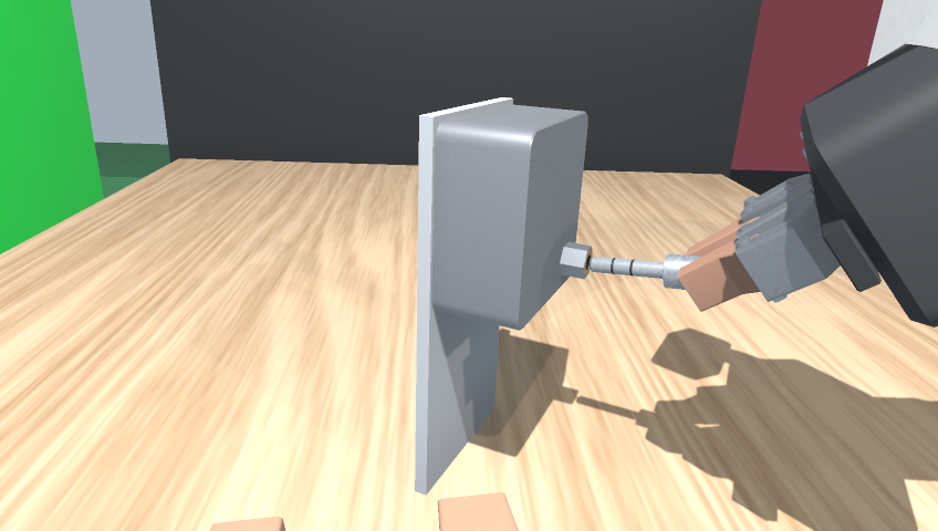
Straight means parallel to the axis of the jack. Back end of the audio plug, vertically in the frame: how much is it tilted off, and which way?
5°, up
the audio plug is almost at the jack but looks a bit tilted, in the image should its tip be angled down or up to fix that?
its tip should be angled up.
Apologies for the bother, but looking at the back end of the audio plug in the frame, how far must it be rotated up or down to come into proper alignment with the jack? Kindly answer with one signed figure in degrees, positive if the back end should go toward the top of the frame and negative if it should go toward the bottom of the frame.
-5°
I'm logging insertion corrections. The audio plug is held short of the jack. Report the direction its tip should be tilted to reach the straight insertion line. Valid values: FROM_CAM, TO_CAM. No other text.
TO_CAM
